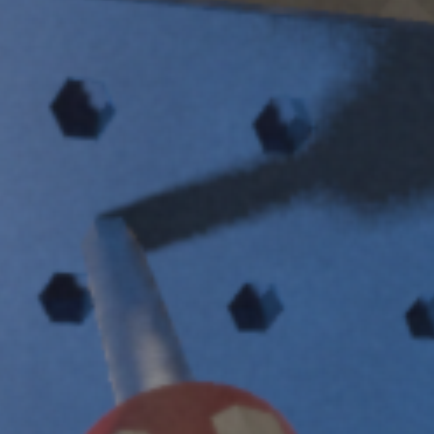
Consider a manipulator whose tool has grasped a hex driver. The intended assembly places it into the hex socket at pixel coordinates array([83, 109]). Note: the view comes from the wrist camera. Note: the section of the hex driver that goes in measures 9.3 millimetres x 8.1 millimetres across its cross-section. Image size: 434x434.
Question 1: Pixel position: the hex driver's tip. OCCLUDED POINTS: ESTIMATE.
(109, 241)
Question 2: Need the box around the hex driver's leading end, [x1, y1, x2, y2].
[85, 220, 132, 262]
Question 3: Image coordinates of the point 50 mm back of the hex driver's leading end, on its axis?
(149, 373)
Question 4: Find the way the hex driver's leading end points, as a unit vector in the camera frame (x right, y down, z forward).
[-0.16, -0.40, 0.90]
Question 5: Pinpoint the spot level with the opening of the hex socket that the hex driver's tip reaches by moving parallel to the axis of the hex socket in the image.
(108, 238)
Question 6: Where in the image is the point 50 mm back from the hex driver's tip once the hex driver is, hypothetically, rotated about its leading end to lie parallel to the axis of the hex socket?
(148, 373)
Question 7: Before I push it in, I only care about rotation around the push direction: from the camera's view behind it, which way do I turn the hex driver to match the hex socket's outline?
Clockwise
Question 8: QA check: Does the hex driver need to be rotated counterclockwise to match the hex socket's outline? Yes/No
No
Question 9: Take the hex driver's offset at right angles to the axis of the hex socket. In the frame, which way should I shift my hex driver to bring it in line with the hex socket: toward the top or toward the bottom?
top
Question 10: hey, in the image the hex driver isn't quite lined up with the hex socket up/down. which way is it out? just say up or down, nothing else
down
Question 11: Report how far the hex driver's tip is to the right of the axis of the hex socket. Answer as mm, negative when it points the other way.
3.3
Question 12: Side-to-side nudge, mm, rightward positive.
-3.3 mm
